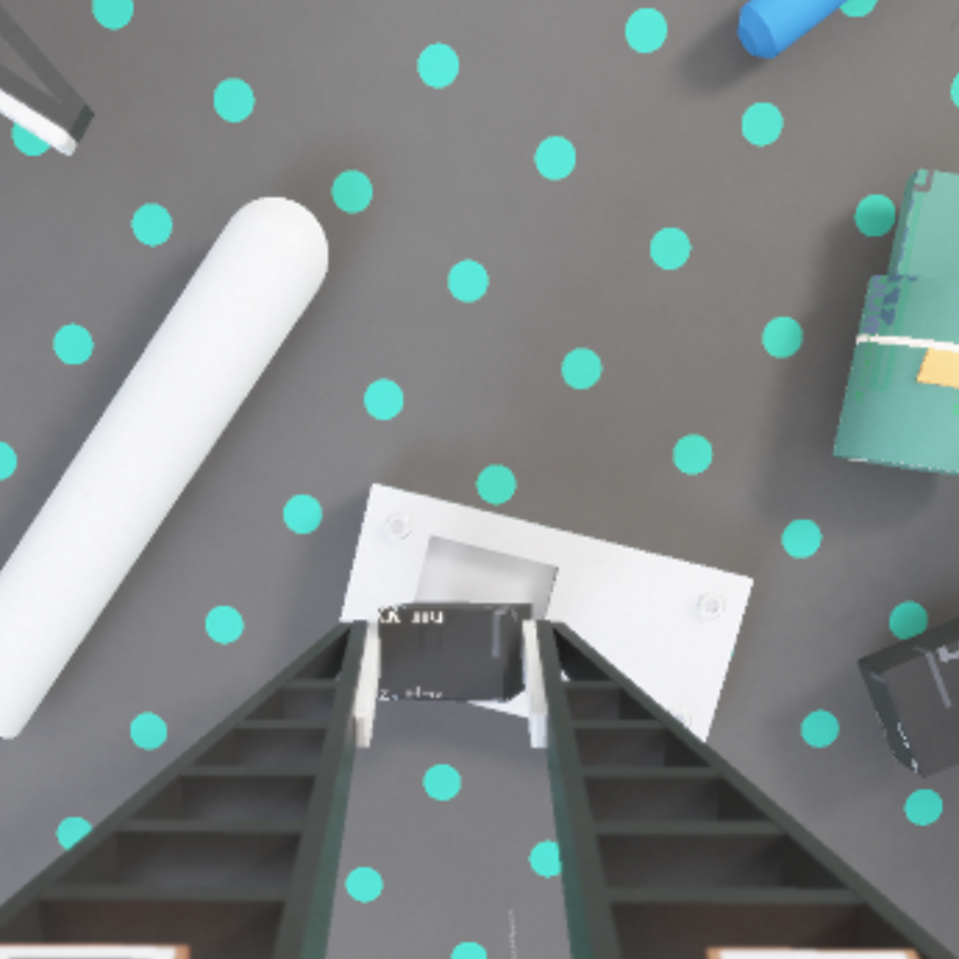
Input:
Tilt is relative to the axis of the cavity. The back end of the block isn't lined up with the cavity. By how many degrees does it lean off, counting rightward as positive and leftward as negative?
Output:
-12.5°

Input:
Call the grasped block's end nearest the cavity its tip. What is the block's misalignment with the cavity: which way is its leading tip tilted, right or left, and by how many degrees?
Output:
Right, 12.5 degrees

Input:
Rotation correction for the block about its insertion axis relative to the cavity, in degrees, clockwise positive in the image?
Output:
+14.1

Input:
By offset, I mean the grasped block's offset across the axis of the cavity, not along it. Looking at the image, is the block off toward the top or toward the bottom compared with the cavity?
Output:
It's off toward the bottom of the image.

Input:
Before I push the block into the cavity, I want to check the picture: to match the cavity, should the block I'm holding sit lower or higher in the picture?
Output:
higher

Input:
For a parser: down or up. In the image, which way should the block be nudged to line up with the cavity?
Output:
up

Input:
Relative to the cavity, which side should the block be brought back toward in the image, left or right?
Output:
Right

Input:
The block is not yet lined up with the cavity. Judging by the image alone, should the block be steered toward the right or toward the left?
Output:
Toward the right

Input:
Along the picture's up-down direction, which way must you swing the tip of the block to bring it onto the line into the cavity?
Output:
Upward
